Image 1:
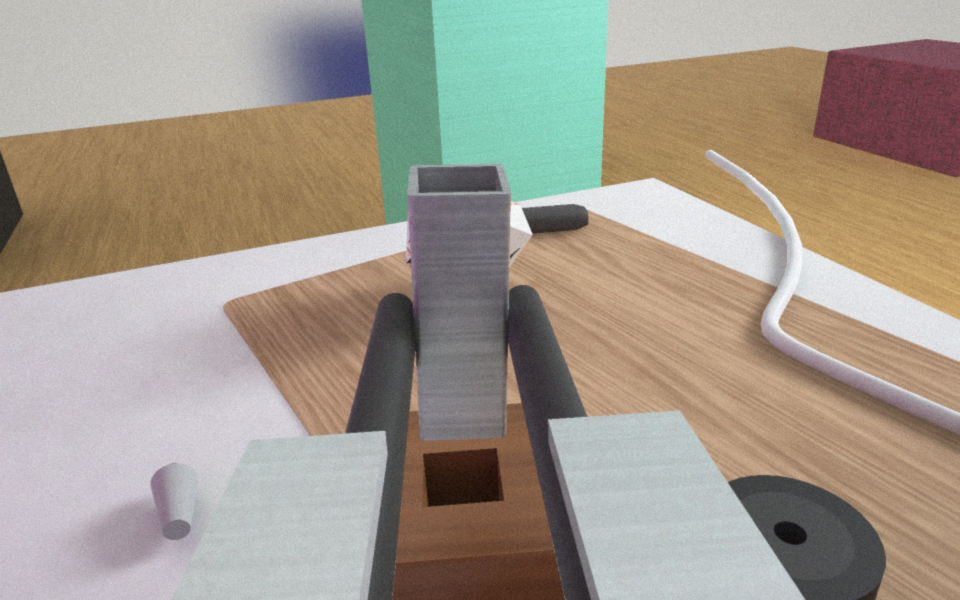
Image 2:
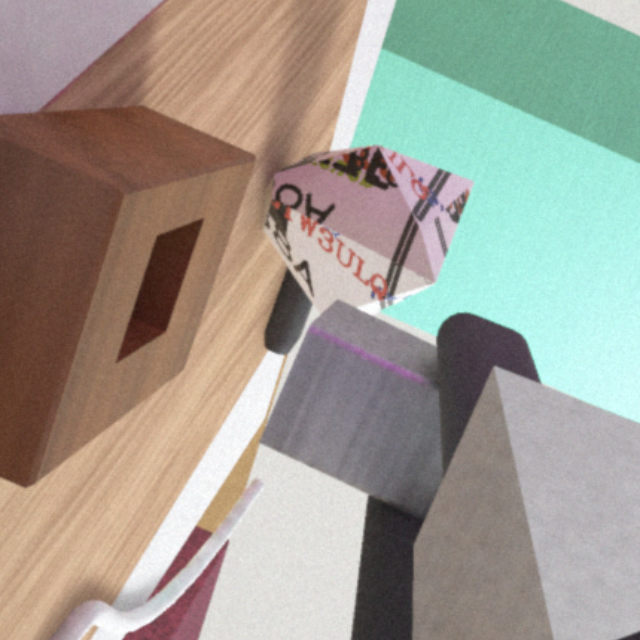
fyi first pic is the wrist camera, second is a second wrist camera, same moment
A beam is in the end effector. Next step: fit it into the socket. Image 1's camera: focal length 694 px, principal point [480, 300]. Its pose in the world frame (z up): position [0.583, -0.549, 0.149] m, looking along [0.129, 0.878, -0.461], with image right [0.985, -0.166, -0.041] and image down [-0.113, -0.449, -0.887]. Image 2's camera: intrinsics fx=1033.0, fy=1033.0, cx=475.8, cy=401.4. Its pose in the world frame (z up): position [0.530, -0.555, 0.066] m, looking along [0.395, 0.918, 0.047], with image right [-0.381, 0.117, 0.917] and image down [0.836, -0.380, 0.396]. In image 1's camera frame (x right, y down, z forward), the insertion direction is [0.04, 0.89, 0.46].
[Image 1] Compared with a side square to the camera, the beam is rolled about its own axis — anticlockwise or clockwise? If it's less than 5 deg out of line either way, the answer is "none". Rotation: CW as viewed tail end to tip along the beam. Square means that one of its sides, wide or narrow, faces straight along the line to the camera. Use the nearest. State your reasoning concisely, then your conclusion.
Across its tip, its midline runs from [420, 414] to [502, 411]
Square to the camera, that would run from [420, 413] to [503, 412]
So it's rolled about 1° anticlockwise
Answer: none

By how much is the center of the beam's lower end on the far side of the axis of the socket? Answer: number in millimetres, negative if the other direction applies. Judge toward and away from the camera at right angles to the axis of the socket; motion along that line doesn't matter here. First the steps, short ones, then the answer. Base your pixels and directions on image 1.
Image 1: tip at [461, 412], socket at [461, 476]
Image 2: tip at [300, 368], socket at [161, 287]
Let g be the gap along the axis, d the offset away from image 1's camera, and s the offset to the right in image 1
s ≈ 1.1 mm
In image 1 it looks 14.8 mm out along the axis: 0.75 g + 0.66 d = 14.8
In image 2 it looks 22.8 mm out along the axis: 0.96 g + 0.25 d + 0.08 s = 22.8
Solving: g = 25.3 mm, d = -6.3 mm
Answer: -6.3

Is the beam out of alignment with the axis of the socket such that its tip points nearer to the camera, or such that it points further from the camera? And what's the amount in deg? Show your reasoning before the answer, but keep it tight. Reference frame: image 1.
If it were straight, the beam would be seen about 53° from end-on
It's seen about 53° from end-on
Its tail end leans 53 - 53 = 0°
Answer: 0 deg

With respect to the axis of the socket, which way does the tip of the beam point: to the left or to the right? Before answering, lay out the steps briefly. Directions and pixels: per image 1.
Tip at [461, 412]
50 mm back along its center line: [458, 218]
If it were straight, that would be at [449, 219]
The difference has a component of 9.5 px to the right
At about 4.78 px/mm, that's 9.5 / 4.78 = 2.0 mm
Its tail end leans asin(2.0 / 50) = 2° that way, so its tip points to the left
Answer: left

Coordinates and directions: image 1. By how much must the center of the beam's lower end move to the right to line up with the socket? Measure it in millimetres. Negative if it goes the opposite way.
-1.1
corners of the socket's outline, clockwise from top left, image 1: [422, 453], [496, 447], [504, 500], [422, 507]
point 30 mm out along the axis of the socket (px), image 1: [455, 382]
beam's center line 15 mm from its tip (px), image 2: [390, 411]
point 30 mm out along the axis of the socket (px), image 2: [340, 364]
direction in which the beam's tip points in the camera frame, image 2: [-0.90, -0.43, -0.05]
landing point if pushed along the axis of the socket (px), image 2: [145, 301]
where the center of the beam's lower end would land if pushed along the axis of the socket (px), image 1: [466, 491]

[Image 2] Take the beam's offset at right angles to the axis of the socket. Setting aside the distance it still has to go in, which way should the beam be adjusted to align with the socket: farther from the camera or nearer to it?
Farther
